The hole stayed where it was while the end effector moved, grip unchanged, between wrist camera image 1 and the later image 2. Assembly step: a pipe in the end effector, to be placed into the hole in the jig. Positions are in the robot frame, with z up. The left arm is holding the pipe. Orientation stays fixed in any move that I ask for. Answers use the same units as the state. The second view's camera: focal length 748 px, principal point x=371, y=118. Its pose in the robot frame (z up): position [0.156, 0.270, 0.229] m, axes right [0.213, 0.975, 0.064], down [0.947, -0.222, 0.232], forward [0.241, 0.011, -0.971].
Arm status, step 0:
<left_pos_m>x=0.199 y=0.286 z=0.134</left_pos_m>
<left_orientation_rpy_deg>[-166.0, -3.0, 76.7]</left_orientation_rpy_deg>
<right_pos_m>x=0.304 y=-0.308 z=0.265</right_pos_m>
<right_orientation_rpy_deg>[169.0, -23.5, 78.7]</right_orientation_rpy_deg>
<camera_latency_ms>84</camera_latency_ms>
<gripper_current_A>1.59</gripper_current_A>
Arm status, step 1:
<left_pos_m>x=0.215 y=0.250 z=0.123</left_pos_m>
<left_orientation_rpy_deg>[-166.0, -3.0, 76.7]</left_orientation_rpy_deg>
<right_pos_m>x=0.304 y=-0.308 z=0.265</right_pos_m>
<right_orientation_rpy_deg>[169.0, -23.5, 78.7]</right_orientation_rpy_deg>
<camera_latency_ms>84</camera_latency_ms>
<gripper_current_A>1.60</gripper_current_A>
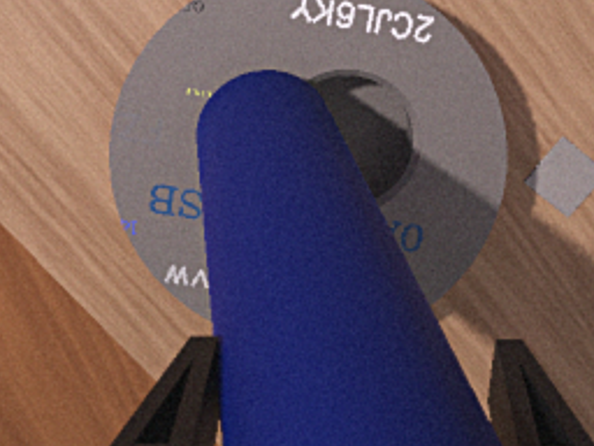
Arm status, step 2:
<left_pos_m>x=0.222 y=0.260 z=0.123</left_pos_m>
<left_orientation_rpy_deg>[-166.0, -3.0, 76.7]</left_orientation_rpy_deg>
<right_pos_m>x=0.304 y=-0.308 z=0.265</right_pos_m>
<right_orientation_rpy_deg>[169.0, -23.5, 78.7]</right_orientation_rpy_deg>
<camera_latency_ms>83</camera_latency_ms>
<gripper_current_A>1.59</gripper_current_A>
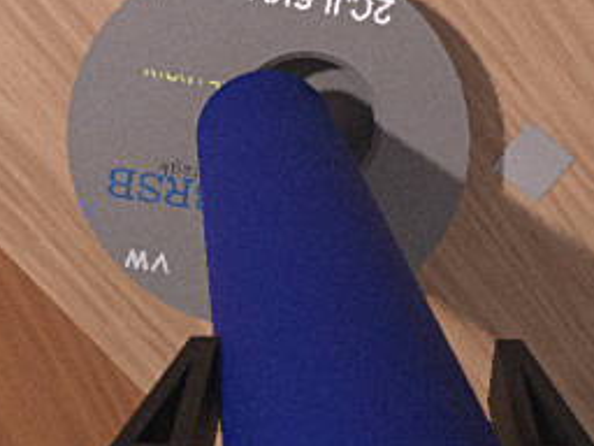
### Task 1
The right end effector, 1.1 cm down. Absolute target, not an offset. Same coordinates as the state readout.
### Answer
x=0.304 y=-0.308 z=0.254
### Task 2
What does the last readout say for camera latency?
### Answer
83 ms
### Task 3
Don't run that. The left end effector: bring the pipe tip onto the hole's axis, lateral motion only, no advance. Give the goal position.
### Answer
x=0.224 y=0.271 z=0.123
